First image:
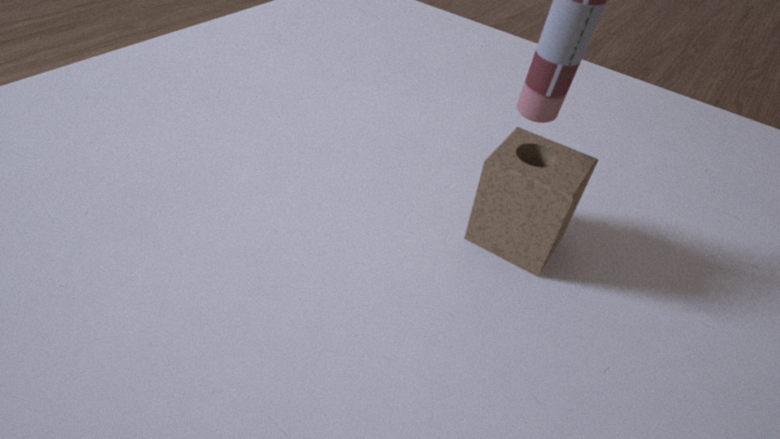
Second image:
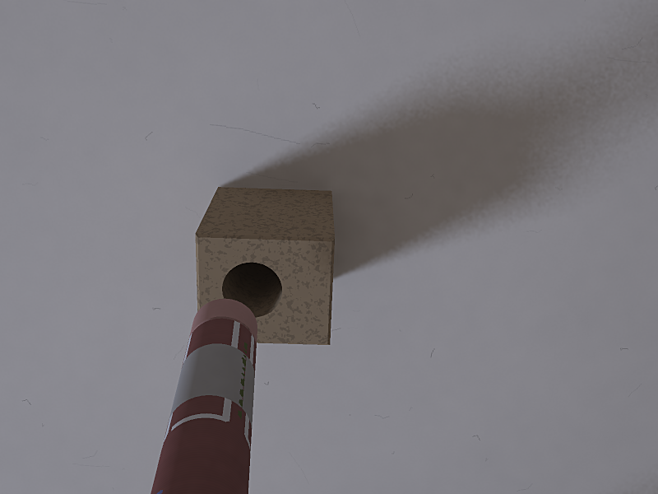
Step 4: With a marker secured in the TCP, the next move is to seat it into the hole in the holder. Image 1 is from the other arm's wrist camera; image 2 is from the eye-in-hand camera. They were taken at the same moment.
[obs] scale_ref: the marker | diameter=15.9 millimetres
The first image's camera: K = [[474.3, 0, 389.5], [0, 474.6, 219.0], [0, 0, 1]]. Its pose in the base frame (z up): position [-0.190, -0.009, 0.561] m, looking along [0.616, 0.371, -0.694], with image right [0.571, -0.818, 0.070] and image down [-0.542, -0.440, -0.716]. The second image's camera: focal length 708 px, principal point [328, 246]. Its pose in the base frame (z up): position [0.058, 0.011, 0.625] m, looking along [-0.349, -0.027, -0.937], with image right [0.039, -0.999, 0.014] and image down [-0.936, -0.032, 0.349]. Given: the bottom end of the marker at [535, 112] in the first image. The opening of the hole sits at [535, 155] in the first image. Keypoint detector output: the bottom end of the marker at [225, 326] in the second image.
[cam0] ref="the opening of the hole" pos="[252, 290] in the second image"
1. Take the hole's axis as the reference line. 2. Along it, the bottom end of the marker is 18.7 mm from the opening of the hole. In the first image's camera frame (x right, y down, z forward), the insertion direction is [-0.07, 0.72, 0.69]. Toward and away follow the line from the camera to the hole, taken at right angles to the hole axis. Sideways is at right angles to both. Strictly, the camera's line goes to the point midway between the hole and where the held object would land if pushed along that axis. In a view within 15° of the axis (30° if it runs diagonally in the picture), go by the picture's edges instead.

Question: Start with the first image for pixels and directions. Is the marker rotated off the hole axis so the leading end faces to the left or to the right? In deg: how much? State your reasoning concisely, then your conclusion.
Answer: Leading end at [535, 112]
30 mm back along its center line: [565, 37]
If it were straight, that would be at [560, 35]
The difference has a component of 4.8 px to the right
At about 3.02 px/mm, that's 4.8 / 3.02 = 1.6 mm
Its back end leans asin(1.6 / 30) = 3° that way, so its leading end points to the left
=> Left, 3°

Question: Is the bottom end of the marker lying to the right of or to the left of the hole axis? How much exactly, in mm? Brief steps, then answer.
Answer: Leading end at [535, 112], hole at [535, 155]
Gap along the axis ≈ 18.7 mm
Pushed straight in, it lands at [522, 152]
Its miss has a component of 13.0 px to the left
Scale that way ≈ 2.49 px/mm
Offset = 13.0 / 2.49 = 5.2 mm
=> Left, 5.2 mm
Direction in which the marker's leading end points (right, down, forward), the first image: [-0.11, 0.69, 0.71]
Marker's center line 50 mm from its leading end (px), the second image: [206, 450]
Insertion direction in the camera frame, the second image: [-0.01, -0.35, 0.94]
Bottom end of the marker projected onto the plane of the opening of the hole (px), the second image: [233, 295]

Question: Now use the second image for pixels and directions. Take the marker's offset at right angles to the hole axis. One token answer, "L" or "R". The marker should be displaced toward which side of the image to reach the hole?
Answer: R

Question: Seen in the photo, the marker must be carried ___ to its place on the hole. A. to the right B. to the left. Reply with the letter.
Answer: A
